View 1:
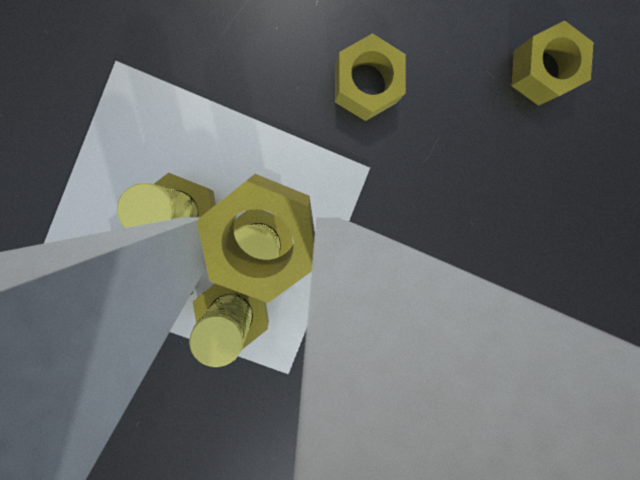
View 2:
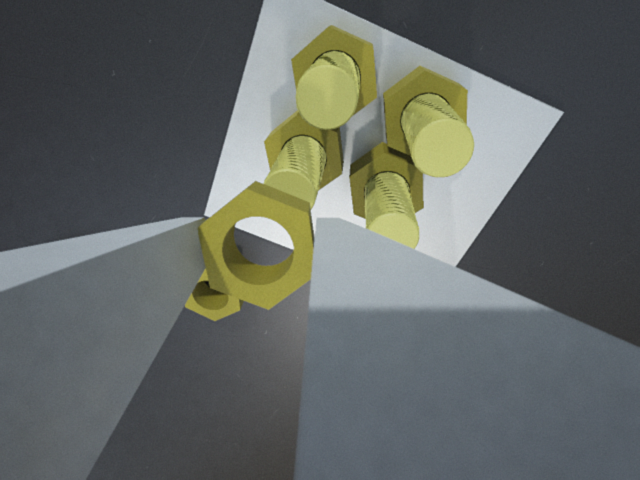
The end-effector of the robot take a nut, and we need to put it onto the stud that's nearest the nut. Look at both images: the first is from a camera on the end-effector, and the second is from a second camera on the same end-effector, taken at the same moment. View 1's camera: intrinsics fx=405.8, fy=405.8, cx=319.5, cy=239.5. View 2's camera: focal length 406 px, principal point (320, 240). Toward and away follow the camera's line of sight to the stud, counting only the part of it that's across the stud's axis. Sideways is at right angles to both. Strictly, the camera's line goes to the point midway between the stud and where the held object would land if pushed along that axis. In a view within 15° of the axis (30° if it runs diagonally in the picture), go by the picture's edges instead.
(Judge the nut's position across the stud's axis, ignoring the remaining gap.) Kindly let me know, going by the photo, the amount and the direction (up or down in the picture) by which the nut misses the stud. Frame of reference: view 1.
Up, 8.1 mm
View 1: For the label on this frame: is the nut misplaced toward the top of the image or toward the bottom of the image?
Top
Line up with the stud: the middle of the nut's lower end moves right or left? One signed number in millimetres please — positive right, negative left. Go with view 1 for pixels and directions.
-5.5
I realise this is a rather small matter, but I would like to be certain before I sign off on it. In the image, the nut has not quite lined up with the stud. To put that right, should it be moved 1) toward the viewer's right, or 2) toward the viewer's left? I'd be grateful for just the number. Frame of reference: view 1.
2
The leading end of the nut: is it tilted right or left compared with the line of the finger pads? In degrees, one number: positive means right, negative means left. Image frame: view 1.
0.0
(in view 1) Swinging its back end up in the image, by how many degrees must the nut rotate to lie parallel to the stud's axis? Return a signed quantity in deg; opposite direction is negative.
13.7
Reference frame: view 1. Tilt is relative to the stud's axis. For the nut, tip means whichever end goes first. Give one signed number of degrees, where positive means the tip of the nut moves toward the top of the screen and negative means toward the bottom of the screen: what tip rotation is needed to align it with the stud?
-13.7
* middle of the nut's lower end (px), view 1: (265, 229)
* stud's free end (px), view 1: (251, 251)
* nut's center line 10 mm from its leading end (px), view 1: (260, 237)
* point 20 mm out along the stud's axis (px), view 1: (246, 255)
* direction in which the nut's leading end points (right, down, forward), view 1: [0.00, -0.28, 0.96]
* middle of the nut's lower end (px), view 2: (265, 236)
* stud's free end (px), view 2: (288, 195)
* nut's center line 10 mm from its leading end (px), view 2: (261, 244)
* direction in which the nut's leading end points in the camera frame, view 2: [0.00, -0.28, 0.96]
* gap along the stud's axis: 14.9 mm
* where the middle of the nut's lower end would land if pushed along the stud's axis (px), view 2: (274, 216)
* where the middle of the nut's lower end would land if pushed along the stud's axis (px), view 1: (266, 228)
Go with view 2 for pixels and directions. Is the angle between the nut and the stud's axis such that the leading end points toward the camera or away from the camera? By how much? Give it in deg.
away, 14.7 degrees
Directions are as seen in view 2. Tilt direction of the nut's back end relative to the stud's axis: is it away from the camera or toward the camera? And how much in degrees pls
toward, 14.7 degrees
